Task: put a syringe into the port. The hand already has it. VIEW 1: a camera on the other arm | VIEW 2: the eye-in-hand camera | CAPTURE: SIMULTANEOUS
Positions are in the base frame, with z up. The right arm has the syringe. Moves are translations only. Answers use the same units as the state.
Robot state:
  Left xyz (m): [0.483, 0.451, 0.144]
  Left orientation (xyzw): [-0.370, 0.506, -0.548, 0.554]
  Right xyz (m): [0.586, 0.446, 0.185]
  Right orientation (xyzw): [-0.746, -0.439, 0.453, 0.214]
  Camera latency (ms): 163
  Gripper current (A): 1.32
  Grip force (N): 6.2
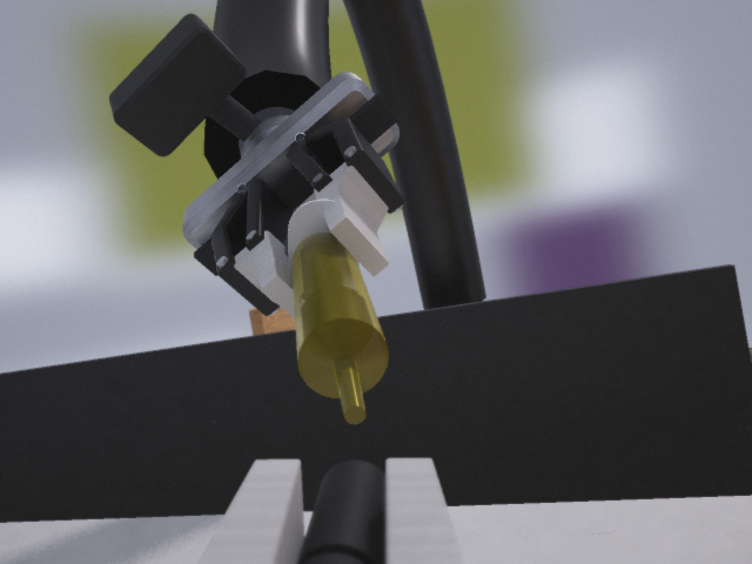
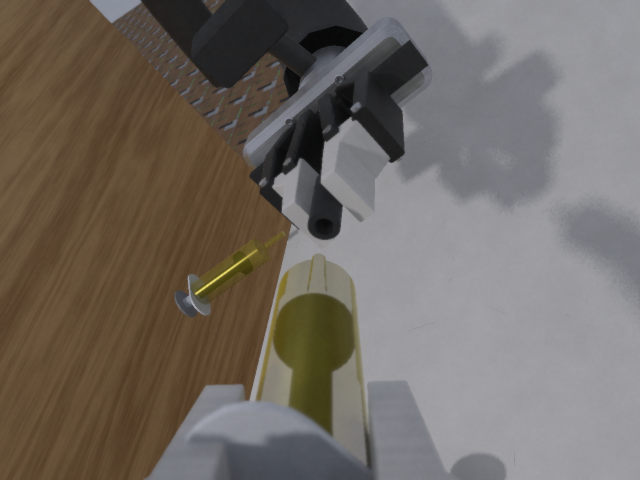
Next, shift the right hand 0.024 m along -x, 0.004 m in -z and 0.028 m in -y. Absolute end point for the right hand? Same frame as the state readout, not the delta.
[0.562, 0.418, 0.181]
